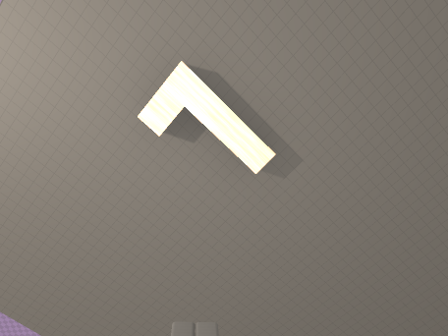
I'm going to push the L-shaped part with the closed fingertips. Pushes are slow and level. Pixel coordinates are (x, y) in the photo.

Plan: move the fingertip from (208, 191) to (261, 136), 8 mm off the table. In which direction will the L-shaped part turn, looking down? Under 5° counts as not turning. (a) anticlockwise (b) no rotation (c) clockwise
a
